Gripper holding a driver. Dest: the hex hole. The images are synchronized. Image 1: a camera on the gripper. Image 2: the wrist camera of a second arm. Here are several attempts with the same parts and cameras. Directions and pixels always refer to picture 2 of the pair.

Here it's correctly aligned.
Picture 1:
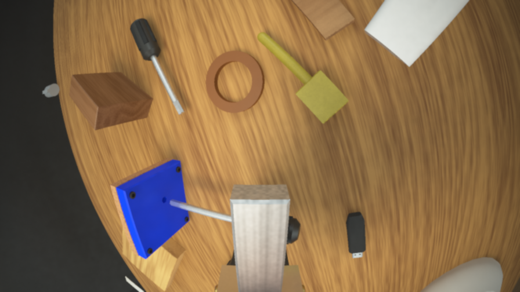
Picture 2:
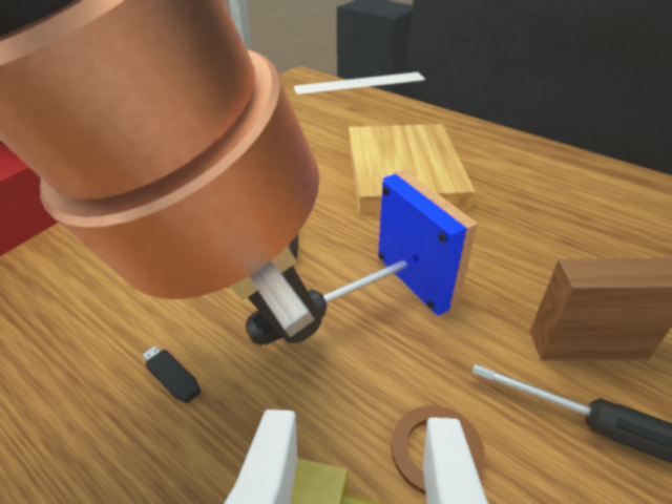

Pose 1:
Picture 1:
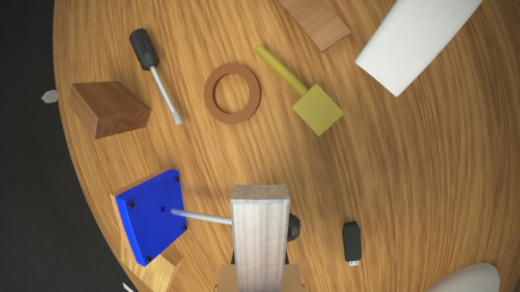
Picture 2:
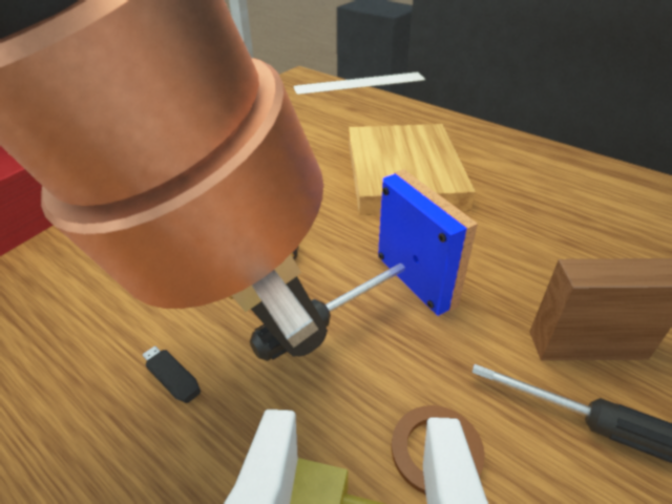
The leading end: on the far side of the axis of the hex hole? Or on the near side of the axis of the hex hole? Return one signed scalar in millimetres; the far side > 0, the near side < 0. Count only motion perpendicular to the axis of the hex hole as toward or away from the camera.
1.1
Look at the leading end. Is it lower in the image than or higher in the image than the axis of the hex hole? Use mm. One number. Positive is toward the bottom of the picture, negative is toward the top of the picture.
0.9
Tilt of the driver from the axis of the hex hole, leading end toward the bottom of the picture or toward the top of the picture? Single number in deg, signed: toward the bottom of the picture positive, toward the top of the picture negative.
-4
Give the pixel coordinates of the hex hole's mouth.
(415, 259)
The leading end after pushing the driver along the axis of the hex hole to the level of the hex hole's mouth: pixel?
(415, 261)
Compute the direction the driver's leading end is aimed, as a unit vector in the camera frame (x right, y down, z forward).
[0.80, -0.40, 0.44]
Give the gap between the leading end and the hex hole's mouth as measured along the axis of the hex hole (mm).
9.3 mm

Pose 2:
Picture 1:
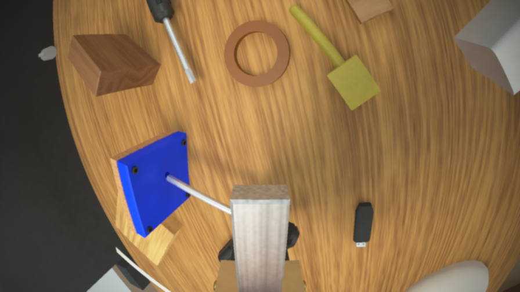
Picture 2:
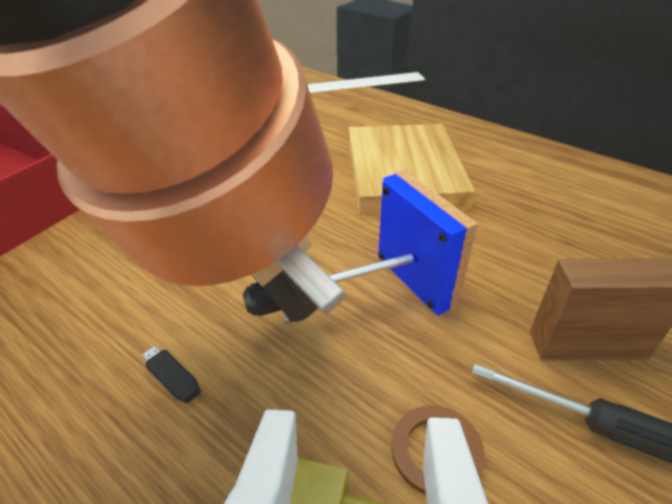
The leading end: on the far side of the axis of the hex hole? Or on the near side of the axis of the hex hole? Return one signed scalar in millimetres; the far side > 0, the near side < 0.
-3.4
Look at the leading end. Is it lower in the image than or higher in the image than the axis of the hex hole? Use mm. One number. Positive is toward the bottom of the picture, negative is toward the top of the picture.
-1.6
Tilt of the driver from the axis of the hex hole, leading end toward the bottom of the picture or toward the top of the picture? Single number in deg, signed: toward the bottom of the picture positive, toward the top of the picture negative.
8
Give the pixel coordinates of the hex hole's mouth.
(415, 259)
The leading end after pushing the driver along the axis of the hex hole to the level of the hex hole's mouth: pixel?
(417, 255)
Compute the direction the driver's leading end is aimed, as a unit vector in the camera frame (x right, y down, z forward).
[0.94, -0.24, 0.25]
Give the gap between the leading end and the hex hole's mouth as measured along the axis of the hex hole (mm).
4.0 mm
